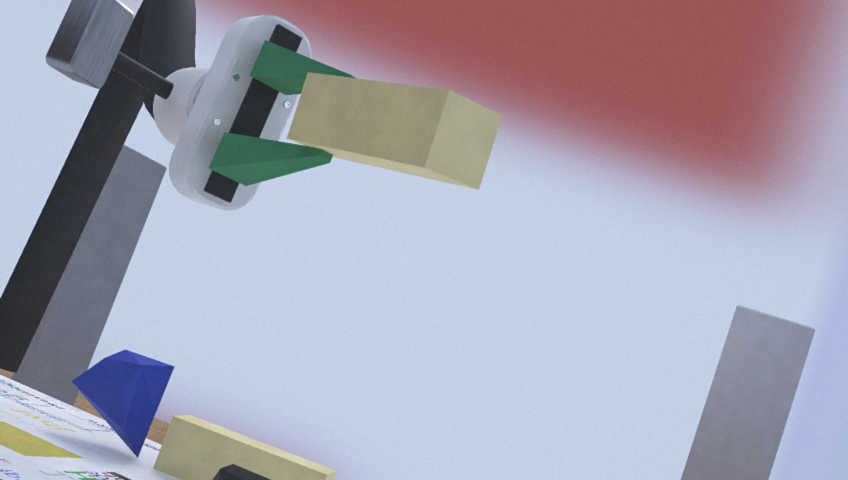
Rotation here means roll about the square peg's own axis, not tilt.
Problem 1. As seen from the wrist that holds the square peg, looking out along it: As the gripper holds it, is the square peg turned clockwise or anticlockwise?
Clockwise
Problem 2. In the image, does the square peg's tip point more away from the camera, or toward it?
Toward
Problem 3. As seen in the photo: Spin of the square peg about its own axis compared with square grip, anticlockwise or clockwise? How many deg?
7° anticlockwise
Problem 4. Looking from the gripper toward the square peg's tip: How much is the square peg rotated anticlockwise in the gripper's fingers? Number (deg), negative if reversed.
-7
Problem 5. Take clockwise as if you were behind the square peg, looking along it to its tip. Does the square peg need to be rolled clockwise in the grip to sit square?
No
